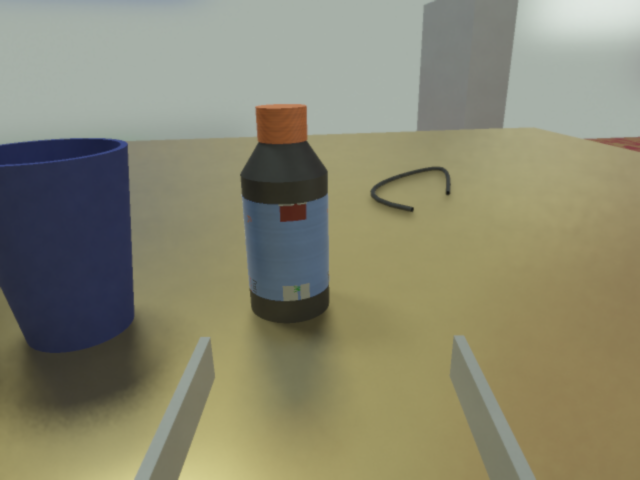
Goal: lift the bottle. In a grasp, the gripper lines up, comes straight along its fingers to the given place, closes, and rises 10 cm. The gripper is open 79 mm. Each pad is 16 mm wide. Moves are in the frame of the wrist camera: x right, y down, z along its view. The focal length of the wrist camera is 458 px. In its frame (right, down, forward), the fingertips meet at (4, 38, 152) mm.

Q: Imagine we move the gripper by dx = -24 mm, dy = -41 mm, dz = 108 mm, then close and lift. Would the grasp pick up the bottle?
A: No

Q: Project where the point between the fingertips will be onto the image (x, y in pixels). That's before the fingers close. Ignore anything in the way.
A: (284, 235)

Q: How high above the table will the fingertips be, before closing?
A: 51 mm

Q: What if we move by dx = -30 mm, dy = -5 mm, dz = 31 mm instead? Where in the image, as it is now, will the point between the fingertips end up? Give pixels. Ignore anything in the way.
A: (253, 321)

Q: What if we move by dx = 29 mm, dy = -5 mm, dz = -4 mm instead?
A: (422, 344)

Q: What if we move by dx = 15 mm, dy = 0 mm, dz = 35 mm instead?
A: (366, 333)

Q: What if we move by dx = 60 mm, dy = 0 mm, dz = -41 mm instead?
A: (581, 398)

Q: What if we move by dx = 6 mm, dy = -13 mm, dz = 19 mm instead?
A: (345, 307)

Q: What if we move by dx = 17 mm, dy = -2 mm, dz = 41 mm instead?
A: (369, 326)

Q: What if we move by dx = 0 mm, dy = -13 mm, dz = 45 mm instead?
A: (328, 297)

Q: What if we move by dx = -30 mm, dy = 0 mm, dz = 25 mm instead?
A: (251, 339)
